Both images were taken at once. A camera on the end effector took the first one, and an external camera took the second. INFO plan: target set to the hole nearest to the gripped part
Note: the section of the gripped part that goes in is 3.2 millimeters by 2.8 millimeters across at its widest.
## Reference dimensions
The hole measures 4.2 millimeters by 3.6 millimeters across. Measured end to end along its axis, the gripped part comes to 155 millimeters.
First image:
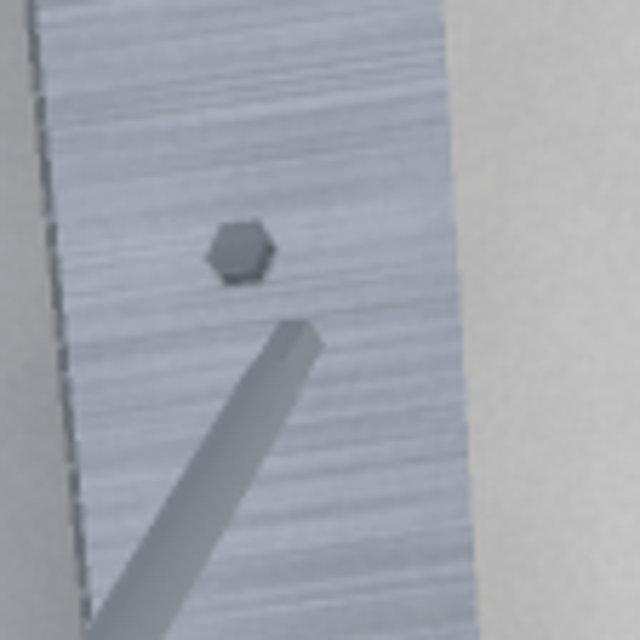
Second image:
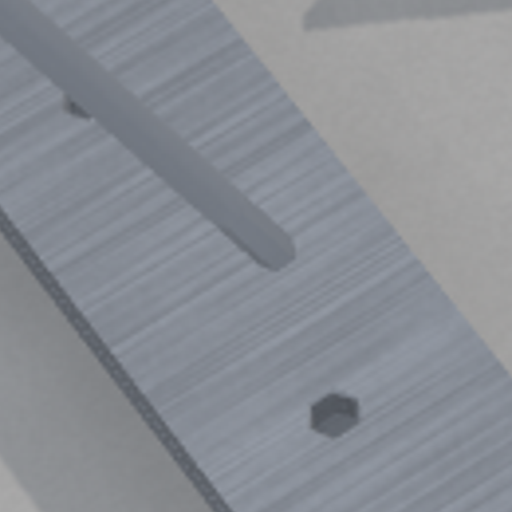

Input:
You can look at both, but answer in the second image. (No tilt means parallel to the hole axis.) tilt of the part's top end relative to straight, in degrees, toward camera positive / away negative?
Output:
+5°
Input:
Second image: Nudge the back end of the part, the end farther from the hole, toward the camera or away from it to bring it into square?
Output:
Away from it
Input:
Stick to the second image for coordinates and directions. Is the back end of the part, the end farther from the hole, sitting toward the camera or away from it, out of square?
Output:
Toward the camera
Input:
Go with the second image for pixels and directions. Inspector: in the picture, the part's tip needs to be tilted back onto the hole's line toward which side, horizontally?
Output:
Left
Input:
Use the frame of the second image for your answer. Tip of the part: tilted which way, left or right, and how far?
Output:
16° to the right
